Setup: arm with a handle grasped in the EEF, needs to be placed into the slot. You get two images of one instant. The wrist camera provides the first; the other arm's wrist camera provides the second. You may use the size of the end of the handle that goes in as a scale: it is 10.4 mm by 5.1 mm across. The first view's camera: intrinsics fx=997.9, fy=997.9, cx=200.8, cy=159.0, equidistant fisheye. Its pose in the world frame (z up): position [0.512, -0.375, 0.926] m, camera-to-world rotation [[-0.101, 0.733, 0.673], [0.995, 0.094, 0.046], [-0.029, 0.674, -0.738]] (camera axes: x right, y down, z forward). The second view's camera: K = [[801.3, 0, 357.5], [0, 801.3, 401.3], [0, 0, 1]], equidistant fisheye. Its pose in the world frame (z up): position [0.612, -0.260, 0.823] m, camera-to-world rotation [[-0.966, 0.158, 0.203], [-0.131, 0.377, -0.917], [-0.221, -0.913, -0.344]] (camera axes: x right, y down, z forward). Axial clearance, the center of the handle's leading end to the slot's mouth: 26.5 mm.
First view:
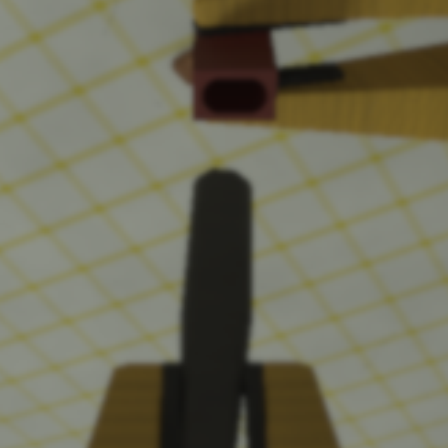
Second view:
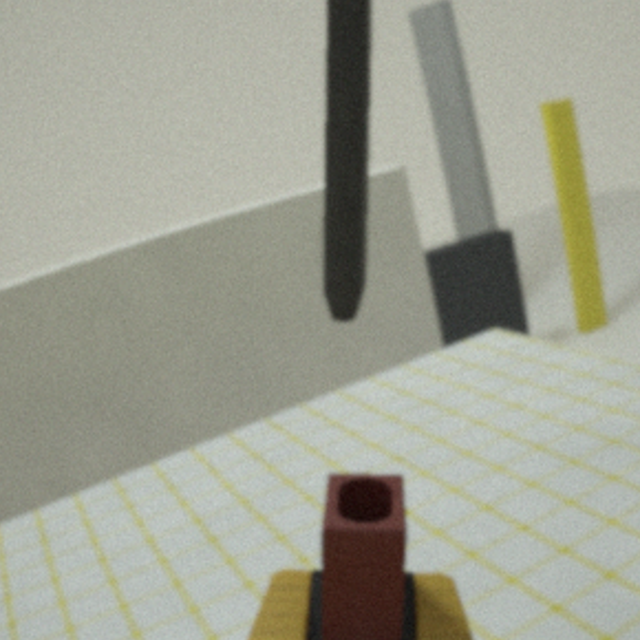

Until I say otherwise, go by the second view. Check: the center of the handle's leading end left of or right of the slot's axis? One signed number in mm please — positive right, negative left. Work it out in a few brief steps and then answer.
Leading end at (344, 316), slot at (365, 499)
Gap along the axis ≈ 26.5 mm
Pushed straight in, it lands at (342, 490)
Its miss has a component of 22.7 px left
Scale that way ≈ 6.86 px/mm
Offset = 22.7 / 6.86 = 3.3 mm
So: -3.3
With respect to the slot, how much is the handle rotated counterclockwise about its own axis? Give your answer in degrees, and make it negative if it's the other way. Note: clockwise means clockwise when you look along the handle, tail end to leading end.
-6
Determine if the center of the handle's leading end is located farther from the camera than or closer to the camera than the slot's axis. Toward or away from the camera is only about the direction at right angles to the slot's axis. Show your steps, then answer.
The second view: leading end at (344, 316), slot at (365, 499)
The first view: leading end at (223, 176), slot at (234, 96)
Let g be the gap along the axis, d the offset away from the second view's camera, and s the offset to the right in the second view
s ≈ -3.3 mm
In the second view it looks 24.4 mm out along the axis: 0.87 g + 0.49 d + 0.01 s = 24.4
In the first view it looks -2.9 mm across the axis (right is positive): -1.0 d + 0.05 s = -2.9
Solving: g = 26.5 mm, d = 2.7 mm
So: farther
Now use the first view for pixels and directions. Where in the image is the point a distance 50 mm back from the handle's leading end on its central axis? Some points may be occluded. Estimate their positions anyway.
(214, 358)
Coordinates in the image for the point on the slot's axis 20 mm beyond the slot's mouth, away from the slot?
(237, 142)
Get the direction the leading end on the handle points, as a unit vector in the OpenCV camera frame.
[0.04, -0.48, 0.88]
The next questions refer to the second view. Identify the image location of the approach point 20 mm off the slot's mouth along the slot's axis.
(368, 369)
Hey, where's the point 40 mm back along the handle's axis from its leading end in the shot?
(349, 14)
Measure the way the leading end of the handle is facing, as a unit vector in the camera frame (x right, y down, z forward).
[-0.02, 0.94, 0.35]
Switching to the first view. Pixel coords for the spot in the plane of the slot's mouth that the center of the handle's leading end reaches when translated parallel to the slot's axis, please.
(221, 111)
